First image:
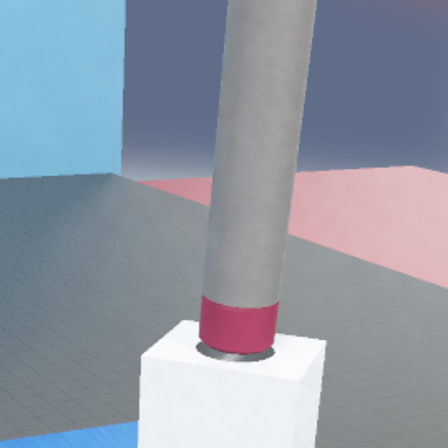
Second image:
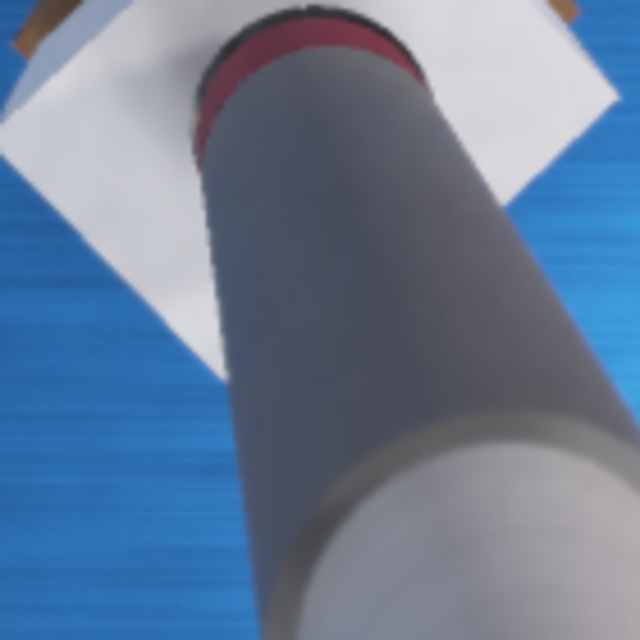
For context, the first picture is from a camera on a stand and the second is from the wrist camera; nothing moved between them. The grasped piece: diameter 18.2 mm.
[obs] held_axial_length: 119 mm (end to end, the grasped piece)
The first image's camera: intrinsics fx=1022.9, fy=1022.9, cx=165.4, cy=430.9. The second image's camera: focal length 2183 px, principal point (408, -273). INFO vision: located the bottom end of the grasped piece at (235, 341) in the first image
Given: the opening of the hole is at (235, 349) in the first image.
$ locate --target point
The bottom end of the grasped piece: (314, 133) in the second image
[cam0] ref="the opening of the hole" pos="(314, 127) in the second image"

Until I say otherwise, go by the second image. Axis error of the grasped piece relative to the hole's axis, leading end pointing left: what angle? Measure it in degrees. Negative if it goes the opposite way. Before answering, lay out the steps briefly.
Leading end at (314, 133)
50 mm back along its center line: (393, 351)
If it were straight, that would be at (335, 347)
The difference has a component of 58.6 px right
At about 18.58 px/mm, that's 58.6 / 18.58 = 3.2 mm
Its rear end leans asin(3.2 / 50) = 4° that way, so its leading end points left
Answer: 4
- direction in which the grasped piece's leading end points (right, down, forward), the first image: [-0.07, 0.89, 0.45]
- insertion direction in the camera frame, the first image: [-0.05, 0.92, 0.39]
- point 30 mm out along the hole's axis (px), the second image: (324, 235)
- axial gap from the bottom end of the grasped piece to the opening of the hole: 1.9 mm
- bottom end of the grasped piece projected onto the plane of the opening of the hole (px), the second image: (314, 127)
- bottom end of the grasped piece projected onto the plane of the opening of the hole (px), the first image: (235, 349)
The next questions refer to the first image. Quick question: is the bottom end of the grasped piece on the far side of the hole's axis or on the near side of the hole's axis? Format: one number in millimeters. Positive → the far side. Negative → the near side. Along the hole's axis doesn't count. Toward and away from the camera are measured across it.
0.0
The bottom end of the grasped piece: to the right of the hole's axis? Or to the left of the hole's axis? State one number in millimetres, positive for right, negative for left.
0.0
